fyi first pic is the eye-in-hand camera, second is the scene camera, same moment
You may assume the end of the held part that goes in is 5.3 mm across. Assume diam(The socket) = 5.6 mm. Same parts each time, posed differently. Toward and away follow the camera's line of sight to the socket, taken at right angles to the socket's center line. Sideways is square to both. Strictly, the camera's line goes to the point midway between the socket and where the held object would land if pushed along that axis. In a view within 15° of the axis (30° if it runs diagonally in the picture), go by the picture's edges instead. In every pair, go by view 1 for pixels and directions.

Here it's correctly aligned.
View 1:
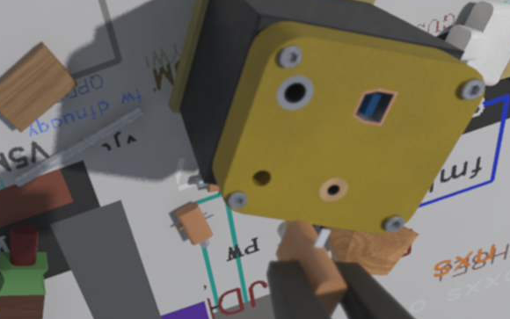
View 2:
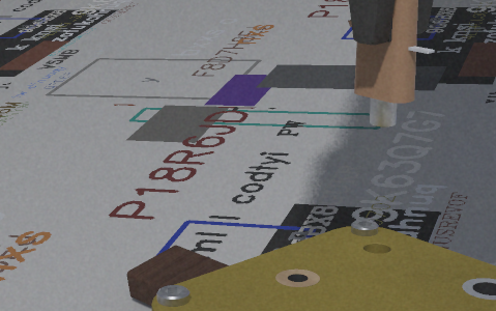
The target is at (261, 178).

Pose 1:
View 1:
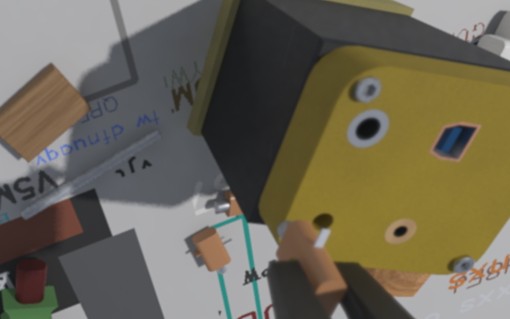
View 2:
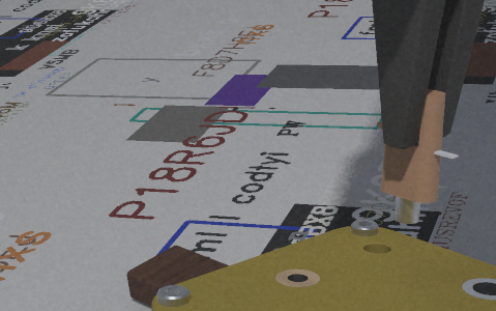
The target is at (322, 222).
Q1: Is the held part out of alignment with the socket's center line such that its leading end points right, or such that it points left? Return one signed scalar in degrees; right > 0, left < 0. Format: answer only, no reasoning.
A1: +3

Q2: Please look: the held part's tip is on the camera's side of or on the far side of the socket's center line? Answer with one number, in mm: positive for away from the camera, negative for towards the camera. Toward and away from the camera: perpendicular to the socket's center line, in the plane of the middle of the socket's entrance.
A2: -7.1

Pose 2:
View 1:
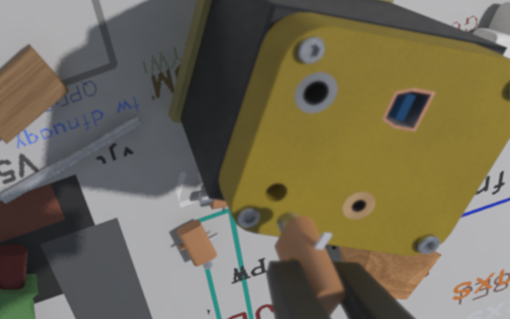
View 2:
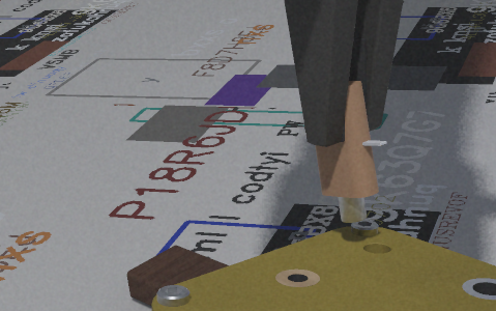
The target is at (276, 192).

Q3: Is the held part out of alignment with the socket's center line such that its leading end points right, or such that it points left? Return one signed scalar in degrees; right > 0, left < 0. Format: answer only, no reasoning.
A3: +5

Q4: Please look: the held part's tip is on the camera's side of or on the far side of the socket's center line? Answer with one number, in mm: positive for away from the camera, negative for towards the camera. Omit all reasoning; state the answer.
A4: +4.9

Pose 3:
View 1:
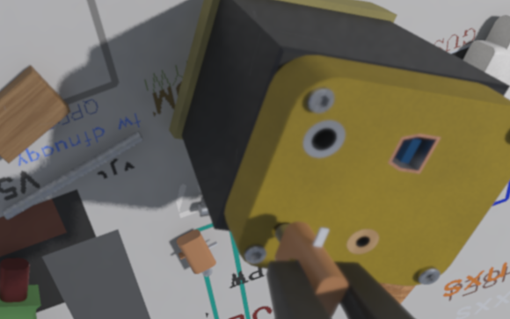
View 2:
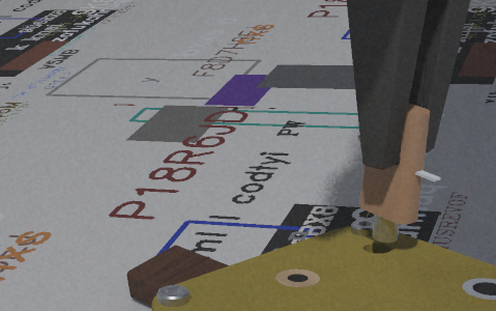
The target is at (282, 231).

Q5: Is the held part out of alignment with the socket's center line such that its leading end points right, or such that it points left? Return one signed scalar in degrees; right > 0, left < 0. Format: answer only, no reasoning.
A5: -2

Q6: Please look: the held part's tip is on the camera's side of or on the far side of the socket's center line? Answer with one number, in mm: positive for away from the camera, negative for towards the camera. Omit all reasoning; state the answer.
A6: -1.4
